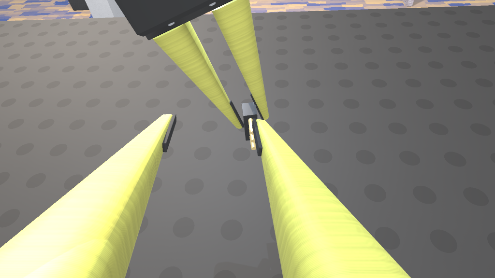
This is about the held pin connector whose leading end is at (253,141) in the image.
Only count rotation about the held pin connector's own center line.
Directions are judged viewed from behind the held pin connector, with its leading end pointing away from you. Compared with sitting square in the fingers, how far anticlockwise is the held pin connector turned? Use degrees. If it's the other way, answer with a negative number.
19
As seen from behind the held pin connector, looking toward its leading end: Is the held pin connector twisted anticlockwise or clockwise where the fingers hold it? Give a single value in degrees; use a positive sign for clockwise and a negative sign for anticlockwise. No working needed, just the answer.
-19
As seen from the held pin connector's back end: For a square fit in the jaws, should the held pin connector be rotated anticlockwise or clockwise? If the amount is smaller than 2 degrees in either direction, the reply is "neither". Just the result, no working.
Clockwise
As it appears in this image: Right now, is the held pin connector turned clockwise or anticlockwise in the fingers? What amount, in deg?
19 degrees clockwise
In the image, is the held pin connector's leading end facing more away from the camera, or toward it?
Toward
